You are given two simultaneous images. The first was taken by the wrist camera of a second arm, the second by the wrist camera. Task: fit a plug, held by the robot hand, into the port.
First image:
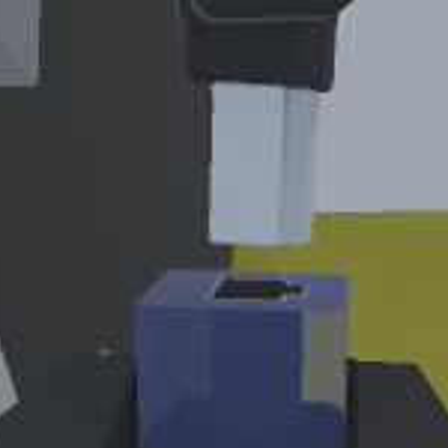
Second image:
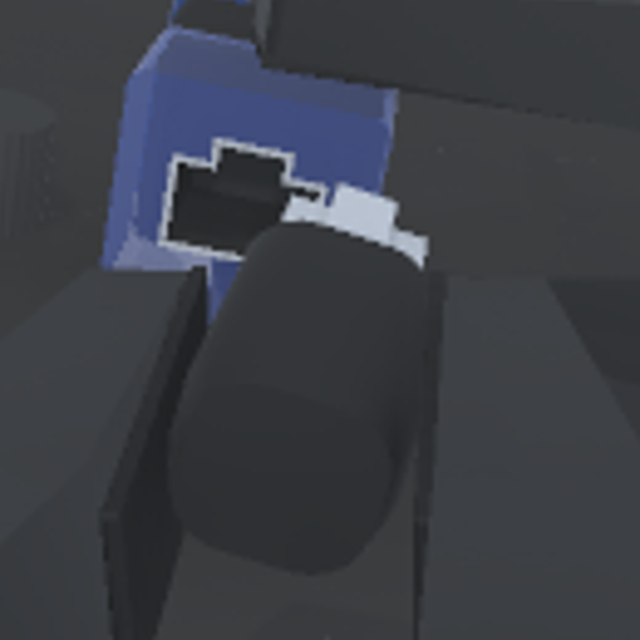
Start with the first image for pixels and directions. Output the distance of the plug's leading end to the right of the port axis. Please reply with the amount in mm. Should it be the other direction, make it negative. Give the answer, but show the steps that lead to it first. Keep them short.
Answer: Leading end at [254, 240], port at [250, 288]
Gap along the axis ≈ 6.8 mm
Pushed straight in, it lands at [254, 306]
Its miss has a component of 3.3 px to the right
Scale that way ≈ 9.3 px/mm
Offset = 3.3 / 9.3 = 0.4 mm
So: 0.4
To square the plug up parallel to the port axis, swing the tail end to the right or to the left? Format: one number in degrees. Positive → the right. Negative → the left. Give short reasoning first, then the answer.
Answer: Leading end at [254, 240]
10 mm back along its center line: [258, 139]
If it were straight, that would be at [255, 139]
The difference has a component of 3.4 px to the right
At about 10.14 px/mm, that's 3.4 / 10.14 = 0.3 mm
Its tail end leans asin(0.3 / 10) = 2° that way, so its leading end points to the left
So: -2
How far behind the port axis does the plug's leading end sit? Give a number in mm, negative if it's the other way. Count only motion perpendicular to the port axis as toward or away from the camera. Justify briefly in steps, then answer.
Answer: The first image: leading end at [254, 240], port at [250, 288]
The second image: leading end at [348, 252], port at [242, 215]
Let g be the gap along the axis, d the offset away from the first image's camera, and s the offset to the right in the first image
s ≈ 0.4 mm
In the first image it looks 4.9 mm out along the axis: 0.98 g + 0.19 d = 4.9
In the second image it looks 9.2 mm across the axis (right is positive): -0.97 d - 0.24 s = 9.2
Solving: g = 6.9 mm, d = -9.6 mm
So: -9.6
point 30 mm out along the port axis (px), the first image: [252, 5]
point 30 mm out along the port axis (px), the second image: [192, 355]
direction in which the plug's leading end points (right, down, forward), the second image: [0.01, -0.36, 0.93]
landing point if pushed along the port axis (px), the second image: [353, 225]
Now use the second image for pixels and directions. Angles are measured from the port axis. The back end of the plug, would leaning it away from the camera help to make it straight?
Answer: Yes
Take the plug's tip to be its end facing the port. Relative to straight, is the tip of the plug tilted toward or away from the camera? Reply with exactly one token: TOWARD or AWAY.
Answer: AWAY
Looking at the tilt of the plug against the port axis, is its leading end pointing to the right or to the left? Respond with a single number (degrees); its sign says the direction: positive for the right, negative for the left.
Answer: 2
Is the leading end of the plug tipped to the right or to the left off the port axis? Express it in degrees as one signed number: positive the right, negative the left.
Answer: 2
